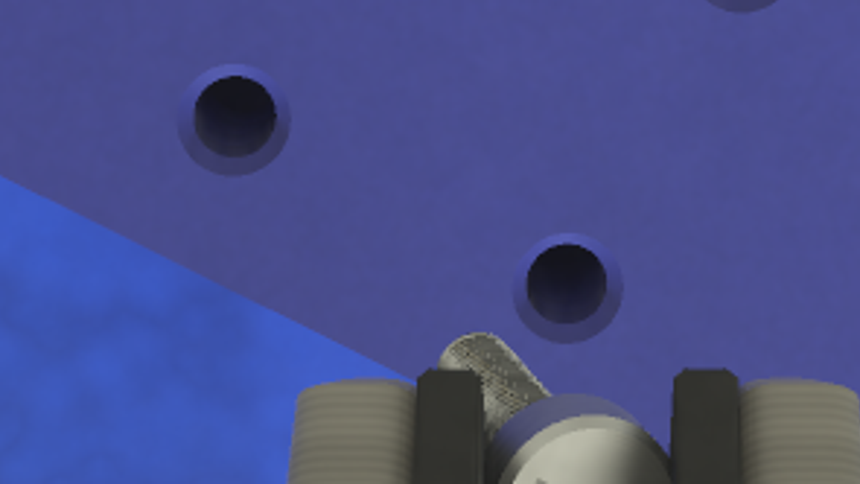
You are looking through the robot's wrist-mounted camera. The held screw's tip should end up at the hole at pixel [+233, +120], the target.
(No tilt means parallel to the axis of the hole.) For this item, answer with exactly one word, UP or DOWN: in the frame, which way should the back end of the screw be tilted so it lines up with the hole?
DOWN
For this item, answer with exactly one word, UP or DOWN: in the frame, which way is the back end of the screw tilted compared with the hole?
UP
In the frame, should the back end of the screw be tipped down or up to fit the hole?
down
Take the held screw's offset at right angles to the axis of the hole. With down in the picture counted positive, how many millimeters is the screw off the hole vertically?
6.1 mm
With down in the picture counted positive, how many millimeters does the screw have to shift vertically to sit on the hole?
-6.1 mm
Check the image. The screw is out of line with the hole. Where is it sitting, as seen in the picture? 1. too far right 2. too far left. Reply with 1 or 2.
1
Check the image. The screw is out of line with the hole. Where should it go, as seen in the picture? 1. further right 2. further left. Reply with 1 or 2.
2
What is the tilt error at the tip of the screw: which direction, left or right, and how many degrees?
Left, 9°
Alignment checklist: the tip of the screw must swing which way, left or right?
right
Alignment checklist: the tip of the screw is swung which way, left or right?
left
